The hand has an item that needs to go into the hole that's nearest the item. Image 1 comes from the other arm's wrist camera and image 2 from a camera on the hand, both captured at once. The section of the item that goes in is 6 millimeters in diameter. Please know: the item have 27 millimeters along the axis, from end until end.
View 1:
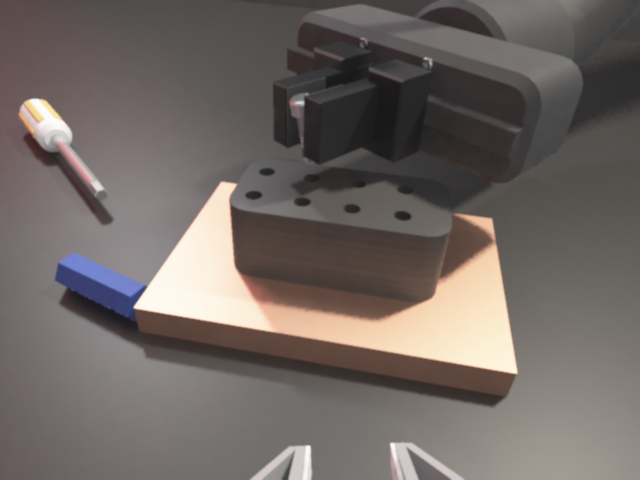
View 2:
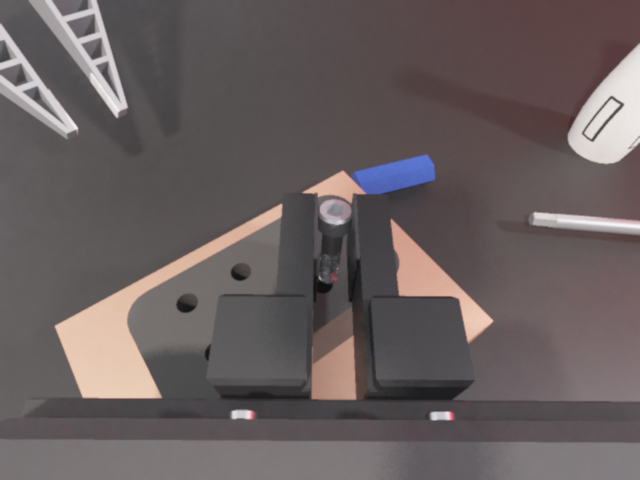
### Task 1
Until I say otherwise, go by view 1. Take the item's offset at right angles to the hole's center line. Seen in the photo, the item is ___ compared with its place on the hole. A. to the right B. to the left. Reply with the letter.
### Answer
B
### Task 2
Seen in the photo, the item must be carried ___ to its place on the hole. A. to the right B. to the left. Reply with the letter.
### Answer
A
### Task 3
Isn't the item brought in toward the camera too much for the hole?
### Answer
No
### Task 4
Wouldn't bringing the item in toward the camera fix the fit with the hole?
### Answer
Yes
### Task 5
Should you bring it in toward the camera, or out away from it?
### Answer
In toward the camera
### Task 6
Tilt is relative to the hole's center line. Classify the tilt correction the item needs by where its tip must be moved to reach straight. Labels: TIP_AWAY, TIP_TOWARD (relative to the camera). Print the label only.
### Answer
TIP_TOWARD
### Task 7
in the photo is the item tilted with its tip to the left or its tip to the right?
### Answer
right
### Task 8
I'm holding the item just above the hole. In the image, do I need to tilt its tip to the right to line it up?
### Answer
No
